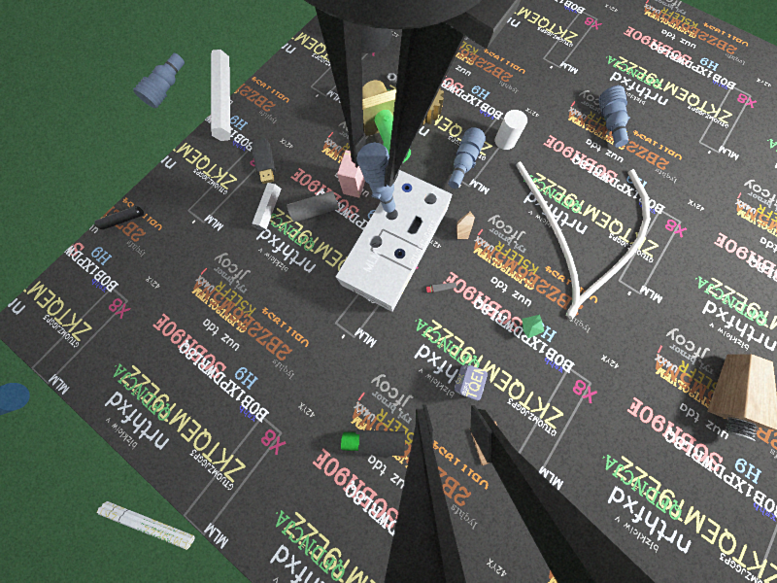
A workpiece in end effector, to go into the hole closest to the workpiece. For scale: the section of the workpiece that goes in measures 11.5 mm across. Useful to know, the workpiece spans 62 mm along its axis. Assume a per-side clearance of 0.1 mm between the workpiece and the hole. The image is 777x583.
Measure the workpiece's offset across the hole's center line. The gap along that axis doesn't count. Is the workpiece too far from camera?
Yes
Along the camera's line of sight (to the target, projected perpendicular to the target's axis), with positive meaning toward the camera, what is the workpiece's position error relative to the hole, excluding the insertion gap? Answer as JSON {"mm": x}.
{"mm": -4.9}
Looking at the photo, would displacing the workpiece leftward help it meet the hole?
No
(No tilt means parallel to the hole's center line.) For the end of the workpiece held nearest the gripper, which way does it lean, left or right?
left
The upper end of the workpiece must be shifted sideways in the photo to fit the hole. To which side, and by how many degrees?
Right, 10.1°
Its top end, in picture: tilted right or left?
left
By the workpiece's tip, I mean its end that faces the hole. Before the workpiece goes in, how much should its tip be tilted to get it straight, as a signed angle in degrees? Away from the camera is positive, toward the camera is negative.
+5.6°
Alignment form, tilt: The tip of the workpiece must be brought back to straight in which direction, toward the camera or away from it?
The tip must be brought back 5.6° away from the camera.
